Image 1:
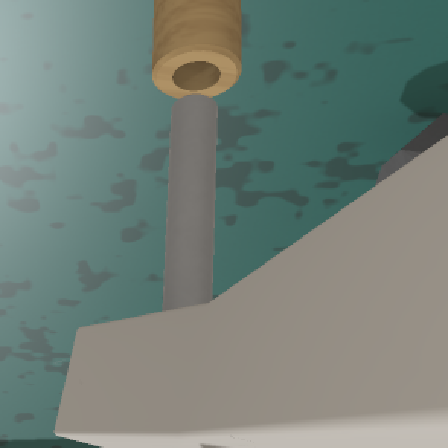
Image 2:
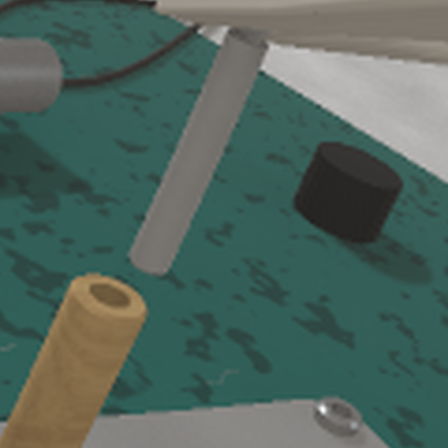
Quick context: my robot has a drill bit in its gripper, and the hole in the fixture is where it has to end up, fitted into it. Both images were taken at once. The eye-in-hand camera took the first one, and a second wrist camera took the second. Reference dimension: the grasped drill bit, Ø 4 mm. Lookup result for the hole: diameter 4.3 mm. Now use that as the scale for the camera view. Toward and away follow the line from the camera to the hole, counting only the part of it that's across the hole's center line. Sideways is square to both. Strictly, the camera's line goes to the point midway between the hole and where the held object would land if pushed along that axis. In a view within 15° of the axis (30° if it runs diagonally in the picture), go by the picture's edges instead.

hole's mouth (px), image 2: (110, 295)
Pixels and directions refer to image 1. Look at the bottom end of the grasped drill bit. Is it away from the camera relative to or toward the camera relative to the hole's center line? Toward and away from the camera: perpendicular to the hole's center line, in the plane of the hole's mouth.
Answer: toward
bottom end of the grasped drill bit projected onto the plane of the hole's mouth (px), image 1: (194, 61)
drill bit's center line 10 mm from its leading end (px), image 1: (191, 200)
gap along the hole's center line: 5 mm
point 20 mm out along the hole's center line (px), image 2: (192, 111)
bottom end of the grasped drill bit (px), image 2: (146, 265)
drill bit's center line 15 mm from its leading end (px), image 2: (211, 123)
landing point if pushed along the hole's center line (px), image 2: (127, 307)
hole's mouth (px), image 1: (196, 76)
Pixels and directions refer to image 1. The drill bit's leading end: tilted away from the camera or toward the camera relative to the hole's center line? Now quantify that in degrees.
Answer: 0.3° toward
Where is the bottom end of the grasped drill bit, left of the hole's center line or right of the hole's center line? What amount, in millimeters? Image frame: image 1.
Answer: 0 mm
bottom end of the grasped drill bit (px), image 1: (194, 105)
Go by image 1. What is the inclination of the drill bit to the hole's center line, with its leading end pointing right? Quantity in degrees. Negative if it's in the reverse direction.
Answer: 1.3
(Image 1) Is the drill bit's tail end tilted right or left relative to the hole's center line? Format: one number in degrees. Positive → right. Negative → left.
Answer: -1.3
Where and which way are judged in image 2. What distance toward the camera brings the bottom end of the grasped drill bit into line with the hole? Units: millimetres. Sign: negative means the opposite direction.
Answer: -1
